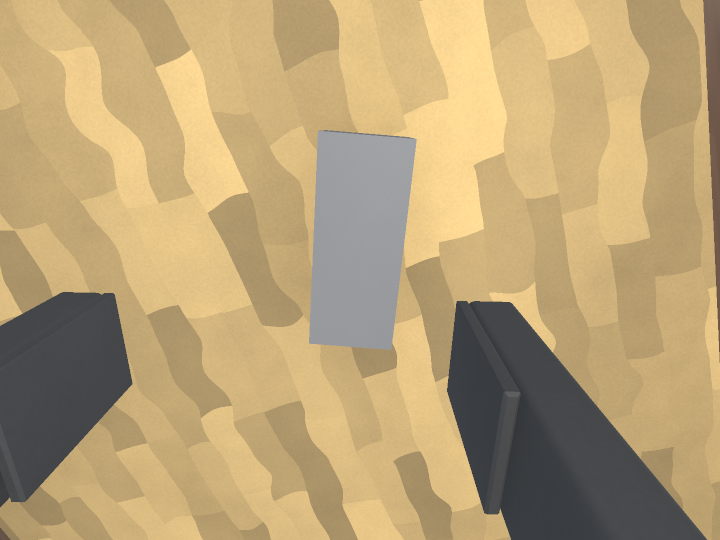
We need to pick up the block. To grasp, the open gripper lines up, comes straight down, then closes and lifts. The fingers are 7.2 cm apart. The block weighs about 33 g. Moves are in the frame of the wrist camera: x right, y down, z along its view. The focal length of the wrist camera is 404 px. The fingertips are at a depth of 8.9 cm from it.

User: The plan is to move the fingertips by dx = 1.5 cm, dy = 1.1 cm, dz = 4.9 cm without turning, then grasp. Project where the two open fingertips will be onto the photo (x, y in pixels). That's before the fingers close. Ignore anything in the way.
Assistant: (251, 346) and (461, 351)

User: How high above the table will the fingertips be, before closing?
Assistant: 1.3 cm

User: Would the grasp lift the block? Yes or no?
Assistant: Yes

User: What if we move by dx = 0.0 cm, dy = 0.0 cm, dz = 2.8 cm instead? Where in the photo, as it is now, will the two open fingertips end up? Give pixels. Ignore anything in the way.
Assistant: (181, 323) and (429, 328)

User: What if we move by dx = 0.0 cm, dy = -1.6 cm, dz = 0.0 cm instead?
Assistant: (125, 268) and (451, 275)

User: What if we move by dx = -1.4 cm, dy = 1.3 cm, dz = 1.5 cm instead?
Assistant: (103, 379) and (383, 386)

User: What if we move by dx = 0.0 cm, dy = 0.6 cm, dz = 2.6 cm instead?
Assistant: (178, 345) and (430, 350)

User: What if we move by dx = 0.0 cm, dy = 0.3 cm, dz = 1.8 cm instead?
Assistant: (164, 341) and (435, 347)

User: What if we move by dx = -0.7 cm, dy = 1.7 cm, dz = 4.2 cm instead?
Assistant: (177, 370) and (398, 375)
